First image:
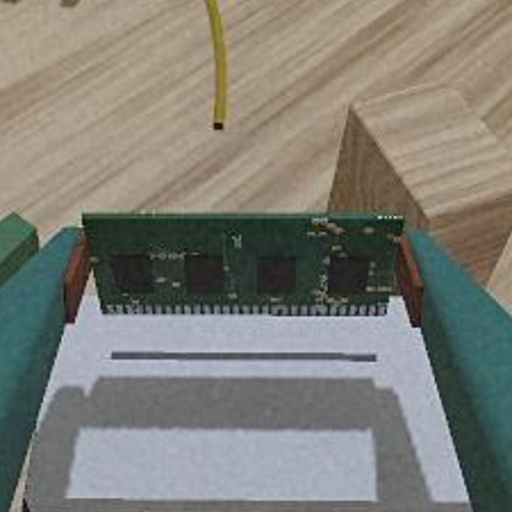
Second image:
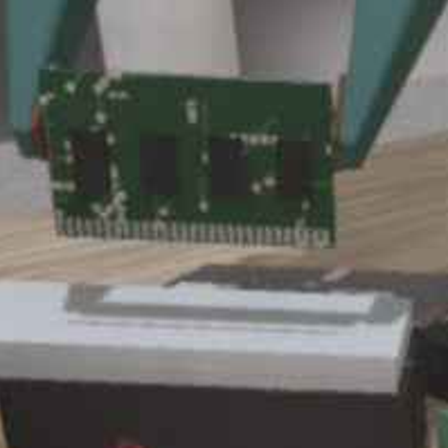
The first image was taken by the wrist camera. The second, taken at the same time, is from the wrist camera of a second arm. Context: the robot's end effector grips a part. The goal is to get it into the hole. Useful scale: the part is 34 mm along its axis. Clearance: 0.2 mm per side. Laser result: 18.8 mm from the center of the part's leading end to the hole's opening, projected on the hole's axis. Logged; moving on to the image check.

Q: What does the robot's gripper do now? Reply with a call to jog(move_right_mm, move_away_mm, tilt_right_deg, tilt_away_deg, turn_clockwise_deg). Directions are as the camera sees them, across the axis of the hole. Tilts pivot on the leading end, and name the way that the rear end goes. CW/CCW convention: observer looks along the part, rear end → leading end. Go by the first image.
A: jog(-0.1, 0.0, 0, 0, 0)
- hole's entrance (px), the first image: x=243, y=356
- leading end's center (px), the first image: x=243, y=312
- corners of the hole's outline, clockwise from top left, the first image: x=114, y=351, x=373, y=353, x=374, y=361, x=113, y=359
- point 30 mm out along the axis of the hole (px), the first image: x=242, y=283
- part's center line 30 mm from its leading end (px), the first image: x=242, y=227
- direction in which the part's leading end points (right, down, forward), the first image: [0.01, 0.71, 0.70]
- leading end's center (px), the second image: x=196, y=241
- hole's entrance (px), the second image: x=203, y=327
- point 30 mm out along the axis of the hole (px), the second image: x=193, y=188
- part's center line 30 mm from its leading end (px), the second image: x=186, y=94
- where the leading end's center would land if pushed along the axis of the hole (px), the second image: x=203, y=327
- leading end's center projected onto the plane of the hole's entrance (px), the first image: x=243, y=356
